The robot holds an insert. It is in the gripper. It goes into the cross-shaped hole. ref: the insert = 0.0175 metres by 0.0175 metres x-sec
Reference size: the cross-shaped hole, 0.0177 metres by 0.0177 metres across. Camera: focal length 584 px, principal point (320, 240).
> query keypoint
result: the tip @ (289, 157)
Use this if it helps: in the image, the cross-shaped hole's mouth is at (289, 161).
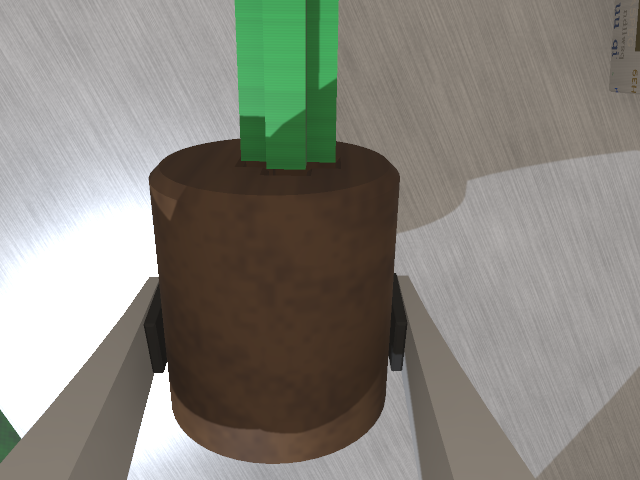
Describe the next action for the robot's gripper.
It's lined up and straight, so slide it straight in.

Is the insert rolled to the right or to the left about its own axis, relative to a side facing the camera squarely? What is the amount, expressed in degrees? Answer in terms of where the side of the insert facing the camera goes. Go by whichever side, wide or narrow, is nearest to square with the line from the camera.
left, 4.4 degrees

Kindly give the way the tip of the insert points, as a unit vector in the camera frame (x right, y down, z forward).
[-0.01, 0.93, 0.38]

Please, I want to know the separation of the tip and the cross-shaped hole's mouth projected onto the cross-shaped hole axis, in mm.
0.9 mm

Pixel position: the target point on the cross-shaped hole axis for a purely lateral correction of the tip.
(289, 157)

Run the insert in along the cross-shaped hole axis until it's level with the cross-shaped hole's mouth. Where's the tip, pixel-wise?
(289, 161)
